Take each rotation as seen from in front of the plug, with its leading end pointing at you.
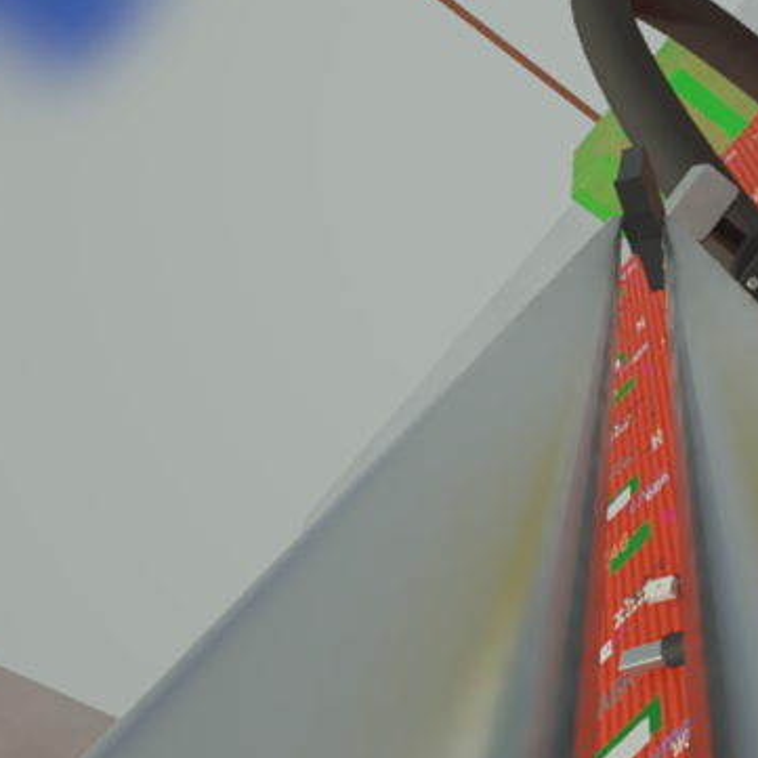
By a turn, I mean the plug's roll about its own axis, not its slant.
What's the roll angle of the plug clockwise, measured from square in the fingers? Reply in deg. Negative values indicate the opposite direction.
17
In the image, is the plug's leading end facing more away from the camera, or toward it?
away
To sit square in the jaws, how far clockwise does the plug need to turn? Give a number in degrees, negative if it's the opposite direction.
-17
